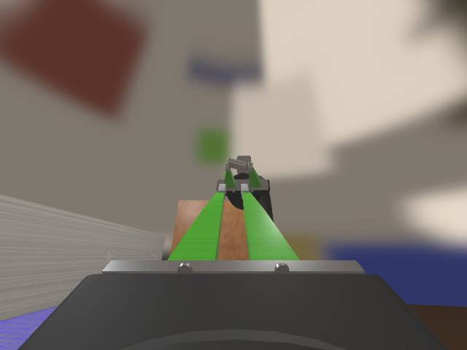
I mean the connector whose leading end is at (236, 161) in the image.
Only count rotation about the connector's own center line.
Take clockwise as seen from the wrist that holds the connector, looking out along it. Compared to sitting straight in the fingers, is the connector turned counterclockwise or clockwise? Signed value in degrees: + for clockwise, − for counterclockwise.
-20
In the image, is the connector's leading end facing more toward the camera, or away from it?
toward
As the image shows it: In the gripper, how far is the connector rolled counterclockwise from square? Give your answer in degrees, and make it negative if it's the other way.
-20
